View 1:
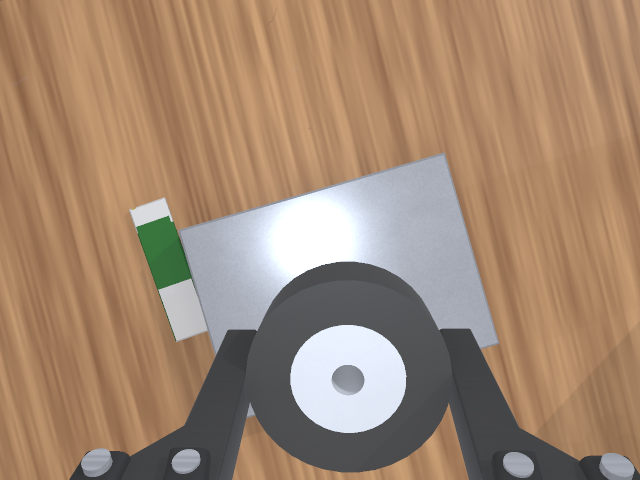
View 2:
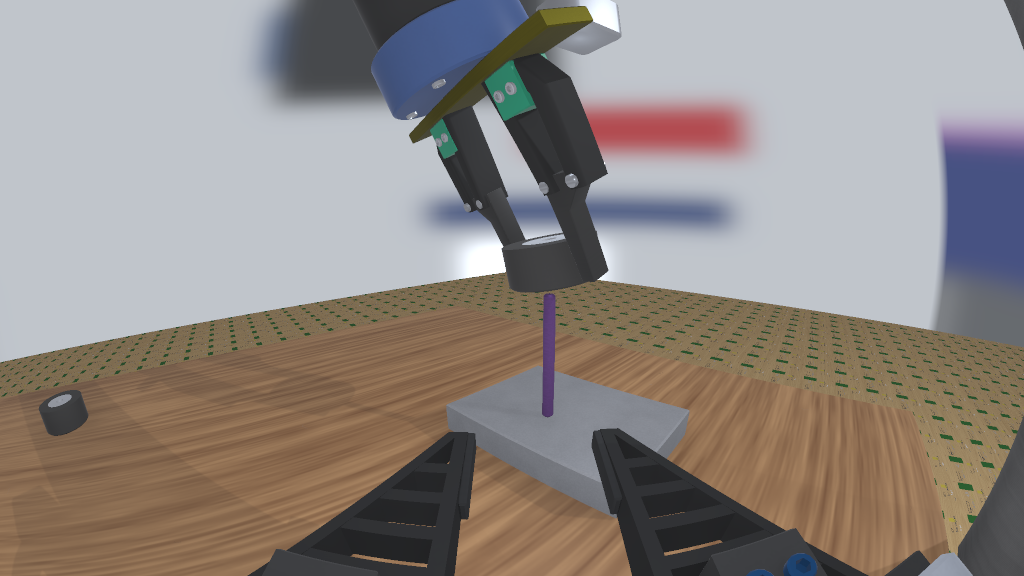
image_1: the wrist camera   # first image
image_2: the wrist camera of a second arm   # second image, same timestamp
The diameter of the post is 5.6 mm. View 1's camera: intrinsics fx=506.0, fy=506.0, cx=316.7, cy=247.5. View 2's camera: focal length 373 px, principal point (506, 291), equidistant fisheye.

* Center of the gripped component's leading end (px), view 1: (347, 346)
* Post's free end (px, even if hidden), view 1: (345, 355)
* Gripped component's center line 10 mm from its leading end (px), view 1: (347, 363)
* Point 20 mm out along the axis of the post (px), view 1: (351, 376)
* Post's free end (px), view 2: (549, 294)
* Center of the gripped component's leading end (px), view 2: (556, 279)
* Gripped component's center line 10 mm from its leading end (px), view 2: (552, 257)
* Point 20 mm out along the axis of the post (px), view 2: (549, 249)
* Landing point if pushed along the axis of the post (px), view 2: (556, 293)
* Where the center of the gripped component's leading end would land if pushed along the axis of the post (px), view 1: (345, 341)

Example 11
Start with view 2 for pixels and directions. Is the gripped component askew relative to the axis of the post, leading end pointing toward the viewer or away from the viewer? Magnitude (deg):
3° away

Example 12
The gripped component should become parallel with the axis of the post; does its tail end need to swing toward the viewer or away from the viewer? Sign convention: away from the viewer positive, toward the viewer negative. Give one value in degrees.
3

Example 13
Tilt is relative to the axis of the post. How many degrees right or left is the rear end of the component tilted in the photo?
10° left.

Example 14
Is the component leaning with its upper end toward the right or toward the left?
Its upper end is leaning toward the left.

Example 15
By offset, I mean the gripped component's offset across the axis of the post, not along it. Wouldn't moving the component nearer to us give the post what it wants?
Yes

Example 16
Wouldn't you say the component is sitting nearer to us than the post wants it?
No

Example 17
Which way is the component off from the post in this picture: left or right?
right

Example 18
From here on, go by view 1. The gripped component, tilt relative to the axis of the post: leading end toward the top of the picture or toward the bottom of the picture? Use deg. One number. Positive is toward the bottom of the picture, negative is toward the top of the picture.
-10

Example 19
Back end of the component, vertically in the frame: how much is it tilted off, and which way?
10°, down
